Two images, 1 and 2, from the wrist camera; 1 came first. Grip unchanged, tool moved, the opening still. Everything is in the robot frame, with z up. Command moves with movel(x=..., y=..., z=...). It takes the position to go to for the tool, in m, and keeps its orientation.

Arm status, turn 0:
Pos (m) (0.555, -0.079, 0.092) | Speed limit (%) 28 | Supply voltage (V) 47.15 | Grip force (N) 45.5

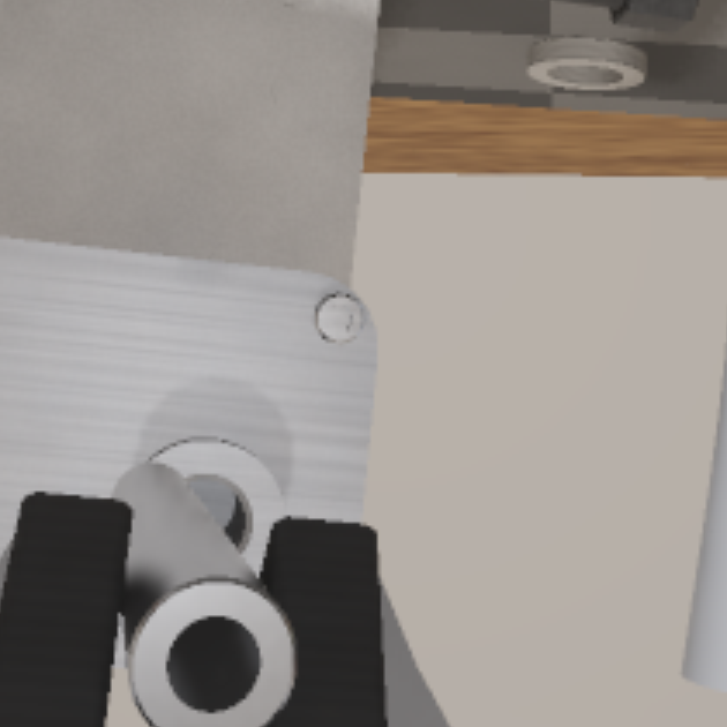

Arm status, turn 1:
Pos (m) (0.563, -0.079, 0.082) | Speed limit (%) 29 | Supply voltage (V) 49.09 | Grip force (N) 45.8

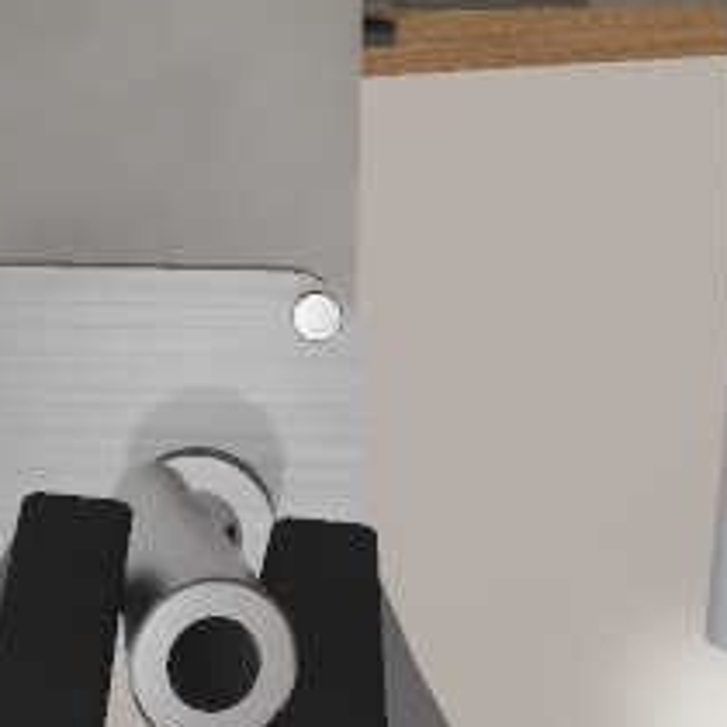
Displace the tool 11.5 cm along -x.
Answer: movel(x=0.448, y=-0.079, z=0.082)
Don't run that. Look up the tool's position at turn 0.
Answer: (0.555, -0.079, 0.092)
